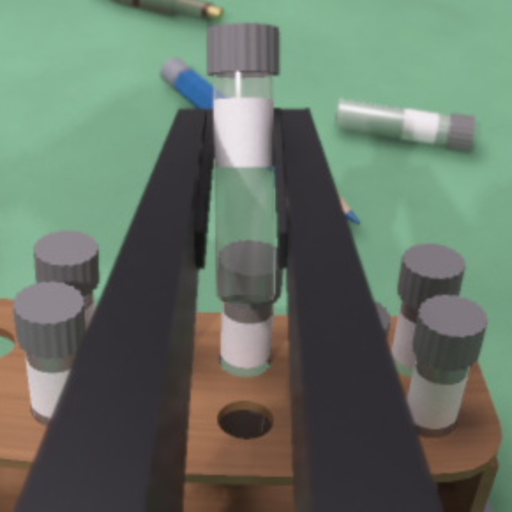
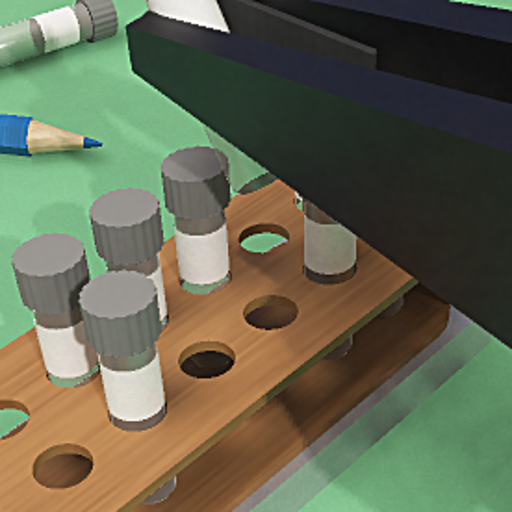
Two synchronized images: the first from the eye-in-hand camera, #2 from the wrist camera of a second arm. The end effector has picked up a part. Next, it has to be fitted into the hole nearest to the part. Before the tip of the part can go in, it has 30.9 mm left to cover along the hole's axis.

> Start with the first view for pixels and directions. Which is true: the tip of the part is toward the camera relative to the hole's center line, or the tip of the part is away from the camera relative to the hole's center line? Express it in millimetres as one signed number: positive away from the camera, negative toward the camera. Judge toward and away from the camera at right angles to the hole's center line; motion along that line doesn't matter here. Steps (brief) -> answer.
The first view: tip at [245, 298], hole at [245, 419]
The second view: tip at [261, 181], hole at [270, 312]
Let g be the gap along the axis, d the offset away from the first view's camera, and s the offset to the right in the first view
s ≈ -1.4 mm
In the first view it looks 21.8 mm out along the axis: 0.71 g + 0.7 d = 21.8
In the second view it looks -0.8 mm across the axis (right is positive): -0.69 d + 0.72 s = -0.8
Solving: g = 31.0 mm, d = -0.3 mm
So: -0.3

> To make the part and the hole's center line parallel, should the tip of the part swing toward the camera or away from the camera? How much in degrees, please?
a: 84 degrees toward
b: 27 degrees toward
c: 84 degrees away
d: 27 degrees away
d

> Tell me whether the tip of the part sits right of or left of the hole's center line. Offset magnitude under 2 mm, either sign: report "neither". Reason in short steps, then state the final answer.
Tip at [245, 298], hole at [245, 419]
Gap along the axis ≈ 30.9 mm
Pushed straight in, it lands at [238, 420]
Its miss has a component of 7.3 px left
Scale that way ≈ 5.04 px/mm
Offset = 7.3 / 5.04 = 1.4 mm
So: neither

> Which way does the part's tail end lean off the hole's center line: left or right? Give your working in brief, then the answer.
Tip at [245, 298]
30 mm back along its center line: [243, 132]
If it were straight, that would be at [254, 150]
The difference has a component of 13.1 px left
At about 5.85 px/mm, that's 13.1 / 5.85 = 2.2 mm
Its tail end leans asin(2.2 / 30) = 4° that way, so its tip points right
So: left
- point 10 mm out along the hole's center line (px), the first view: [247, 383]
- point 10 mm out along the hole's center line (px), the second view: [269, 272]
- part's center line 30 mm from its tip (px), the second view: [189, 20]
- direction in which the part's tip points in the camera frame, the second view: [0.45, 0.79, 0.41]
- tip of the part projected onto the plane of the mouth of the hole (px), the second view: [266, 316]
